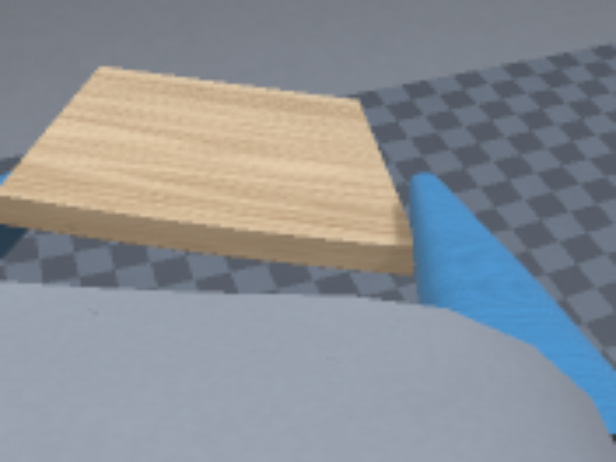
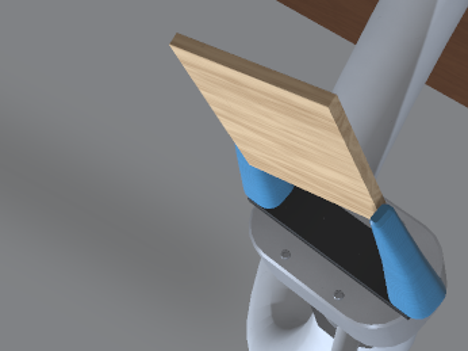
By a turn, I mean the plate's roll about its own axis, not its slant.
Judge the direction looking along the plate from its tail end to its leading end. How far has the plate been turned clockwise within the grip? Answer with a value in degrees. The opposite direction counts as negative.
9.0

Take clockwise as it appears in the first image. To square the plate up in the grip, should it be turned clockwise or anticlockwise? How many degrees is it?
9.0° anticlockwise
